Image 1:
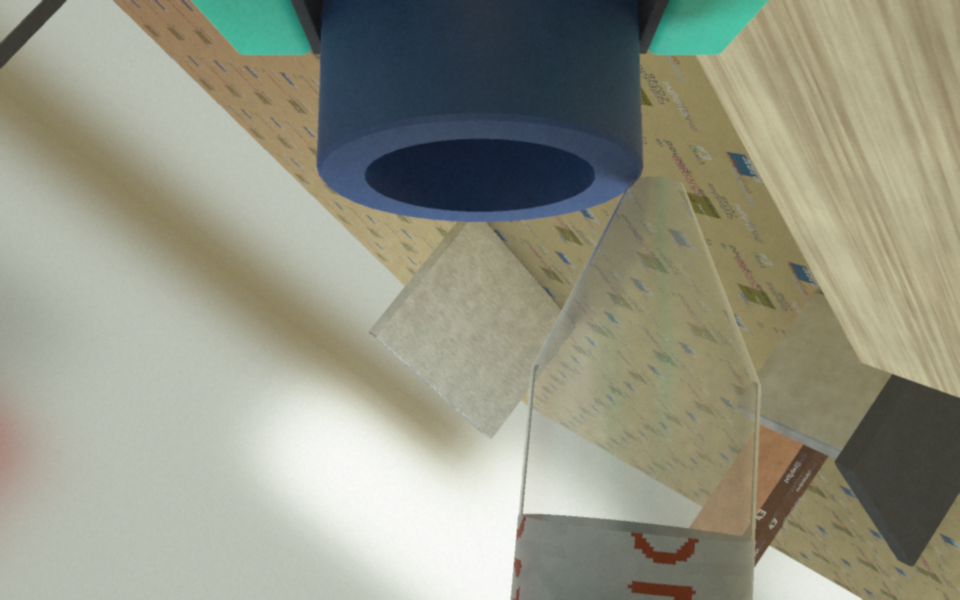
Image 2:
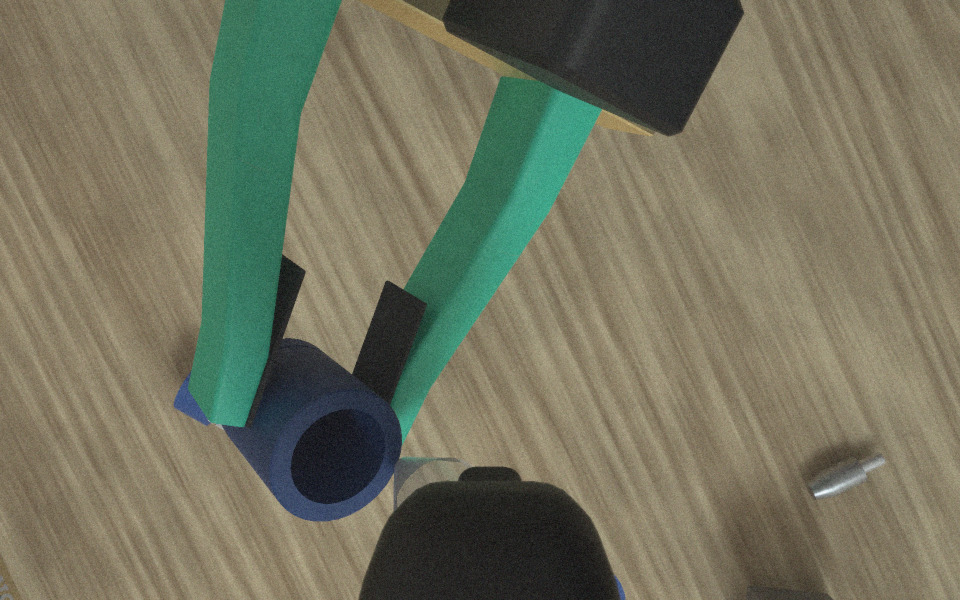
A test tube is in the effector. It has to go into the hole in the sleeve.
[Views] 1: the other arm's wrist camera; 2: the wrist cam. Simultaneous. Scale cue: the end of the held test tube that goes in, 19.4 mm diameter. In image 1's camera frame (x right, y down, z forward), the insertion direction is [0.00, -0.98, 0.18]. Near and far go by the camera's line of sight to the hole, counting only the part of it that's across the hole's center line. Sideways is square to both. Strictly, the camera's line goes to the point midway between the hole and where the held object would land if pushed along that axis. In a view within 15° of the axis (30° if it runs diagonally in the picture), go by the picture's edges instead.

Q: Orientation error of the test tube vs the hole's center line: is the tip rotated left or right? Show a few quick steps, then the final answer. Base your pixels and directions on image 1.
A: Tip at (656, 185)
30 mm back along its center line: (633, 528)
If it were straight, that would be at (669, 530)
The difference has a component of 35.8 px left
At about 12.15 px/mm, that's 35.8 / 12.15 = 2.9 mm
Its tail end leans asin(2.9 / 30) = 6° that way, so its tip points right
Answer: right
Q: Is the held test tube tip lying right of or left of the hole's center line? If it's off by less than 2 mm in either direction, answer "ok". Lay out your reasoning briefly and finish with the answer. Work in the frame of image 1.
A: Tip at (656, 185), hole at (479, 179)
Gap along the axis ≈ 0.4 mm
Pushed straight in, it lands at (655, 181)
Its miss has a component of 175.9 px right
Scale that way ≈ 11.23 px/mm
Offset = 175.9 / 11.23 = 15.7 mm
Answer: right
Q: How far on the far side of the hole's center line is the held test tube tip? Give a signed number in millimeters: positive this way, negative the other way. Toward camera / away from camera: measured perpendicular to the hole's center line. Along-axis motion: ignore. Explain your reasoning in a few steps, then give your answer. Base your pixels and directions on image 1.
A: Image 1: tip at (656, 185), hole at (479, 179)
Image 2: tip at (404, 467), hole at (339, 456)
Let g be the gap along the axis, d the offset away from image 1's camera, and s the offset to the right in image 1
s ≈ 15.7 mm
In image 1 it looks 0.5 mm out along the axis: 0.95 g + 0.31 d - 0.03 s = 0.5
In image 2 it looks 8.0 mm across the axis (right is positive): -0.79 d + 0.61 s = 8.0
Solving: g = 0.4 mm, d = 2.0 mm
Answer: 2.0
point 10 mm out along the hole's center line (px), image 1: (479, 289)
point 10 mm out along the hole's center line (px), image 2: (361, 478)
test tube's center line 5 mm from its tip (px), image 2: (414, 477)
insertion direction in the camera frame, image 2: [-0.55, -0.26, 0.80]
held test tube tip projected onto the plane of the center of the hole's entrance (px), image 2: (403, 466)
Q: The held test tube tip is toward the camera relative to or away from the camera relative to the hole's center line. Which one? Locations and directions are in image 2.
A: away
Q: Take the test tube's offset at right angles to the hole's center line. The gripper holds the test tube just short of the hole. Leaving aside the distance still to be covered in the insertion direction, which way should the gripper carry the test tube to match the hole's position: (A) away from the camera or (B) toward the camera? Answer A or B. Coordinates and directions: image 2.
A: B
